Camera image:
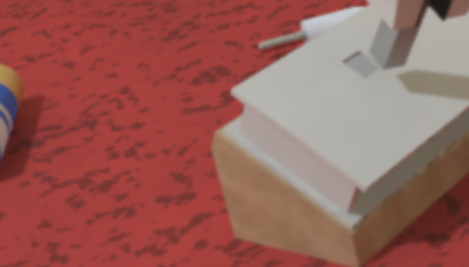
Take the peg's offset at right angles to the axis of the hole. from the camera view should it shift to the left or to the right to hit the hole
to the left
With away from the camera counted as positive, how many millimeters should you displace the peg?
2.5 mm
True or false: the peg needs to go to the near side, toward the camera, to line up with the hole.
False
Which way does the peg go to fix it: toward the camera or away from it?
Away from the camera, 2.5 mm.
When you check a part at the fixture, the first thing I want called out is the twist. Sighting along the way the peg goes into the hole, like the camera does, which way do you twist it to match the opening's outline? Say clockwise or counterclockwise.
counterclockwise
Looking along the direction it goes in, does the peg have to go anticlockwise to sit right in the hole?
Yes
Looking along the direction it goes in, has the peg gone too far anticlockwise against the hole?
No
